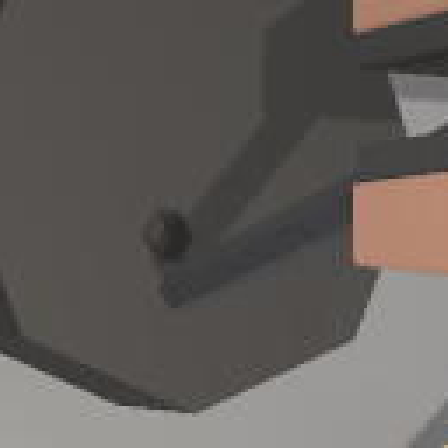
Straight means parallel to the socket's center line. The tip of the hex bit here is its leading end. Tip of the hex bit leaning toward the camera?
No
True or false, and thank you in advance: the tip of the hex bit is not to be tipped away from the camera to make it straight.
True
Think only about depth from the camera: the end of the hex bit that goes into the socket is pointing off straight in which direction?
Away from the camera
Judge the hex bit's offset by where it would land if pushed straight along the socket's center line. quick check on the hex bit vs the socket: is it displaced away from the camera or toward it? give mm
toward the camera, 4.2 mm
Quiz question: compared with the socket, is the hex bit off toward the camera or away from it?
Toward it
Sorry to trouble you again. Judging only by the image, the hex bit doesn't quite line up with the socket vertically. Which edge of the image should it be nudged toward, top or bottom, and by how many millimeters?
Top, 5.0 mm
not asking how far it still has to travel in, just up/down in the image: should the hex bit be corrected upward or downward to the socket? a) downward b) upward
b
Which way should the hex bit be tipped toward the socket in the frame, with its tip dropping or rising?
rising
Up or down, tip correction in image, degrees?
Up 12°
